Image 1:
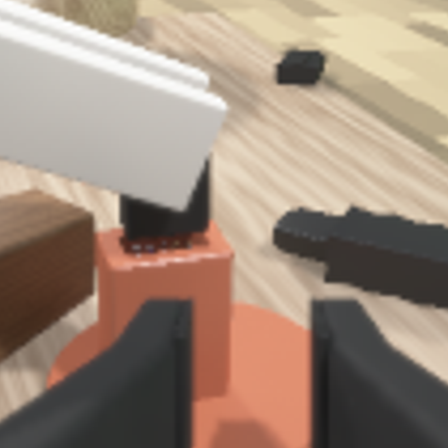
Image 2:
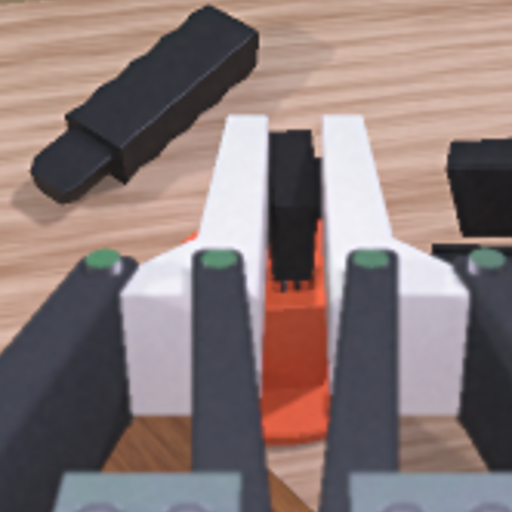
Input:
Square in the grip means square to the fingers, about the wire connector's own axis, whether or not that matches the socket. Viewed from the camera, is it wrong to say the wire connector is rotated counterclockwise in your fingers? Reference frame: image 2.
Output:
No
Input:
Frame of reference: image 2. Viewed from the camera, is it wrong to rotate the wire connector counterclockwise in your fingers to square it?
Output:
Yes
